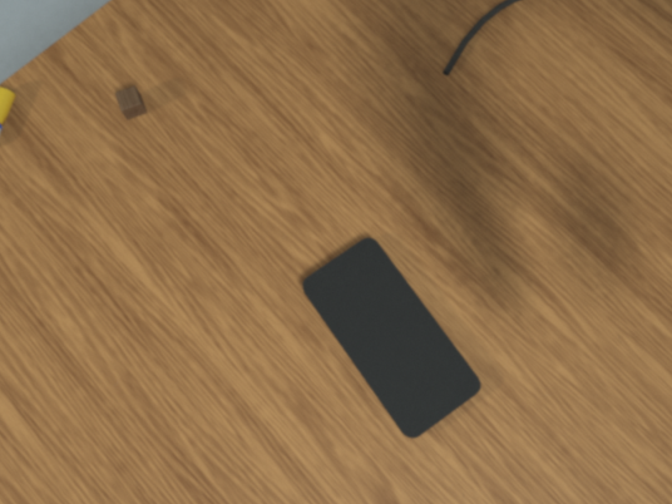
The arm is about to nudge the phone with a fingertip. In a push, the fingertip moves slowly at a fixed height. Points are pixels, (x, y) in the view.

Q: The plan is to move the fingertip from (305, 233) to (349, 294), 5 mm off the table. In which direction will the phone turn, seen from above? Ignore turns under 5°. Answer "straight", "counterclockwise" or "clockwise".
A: straight
